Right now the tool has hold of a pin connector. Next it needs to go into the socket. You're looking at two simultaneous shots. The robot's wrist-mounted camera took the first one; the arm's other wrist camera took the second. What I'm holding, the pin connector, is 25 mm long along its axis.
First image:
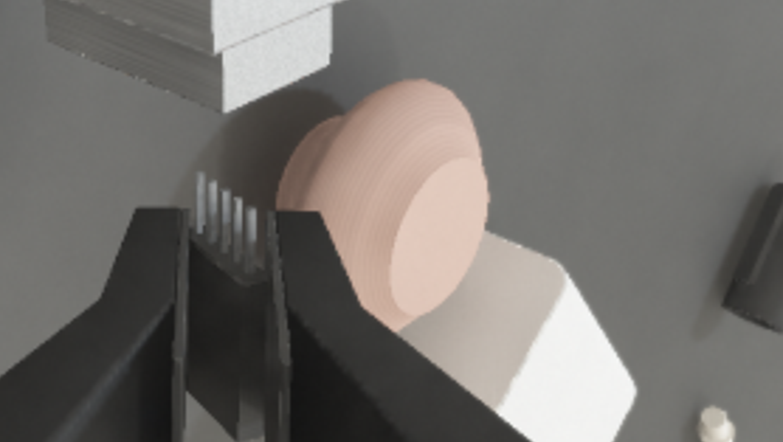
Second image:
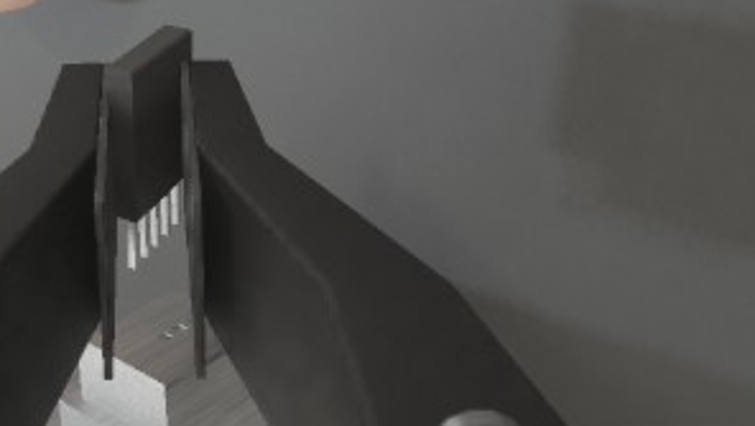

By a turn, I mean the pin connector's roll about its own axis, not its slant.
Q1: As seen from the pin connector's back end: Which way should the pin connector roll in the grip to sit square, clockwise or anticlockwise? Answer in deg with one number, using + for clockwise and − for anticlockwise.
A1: -30
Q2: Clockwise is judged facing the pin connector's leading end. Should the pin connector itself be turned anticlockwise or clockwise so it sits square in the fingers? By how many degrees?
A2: Clockwise, 30 degrees
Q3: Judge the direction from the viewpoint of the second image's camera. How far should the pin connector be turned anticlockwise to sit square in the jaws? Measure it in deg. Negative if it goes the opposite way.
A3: 30
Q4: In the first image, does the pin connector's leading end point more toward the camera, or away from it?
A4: Toward
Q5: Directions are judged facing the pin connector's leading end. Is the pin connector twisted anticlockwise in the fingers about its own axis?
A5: Yes
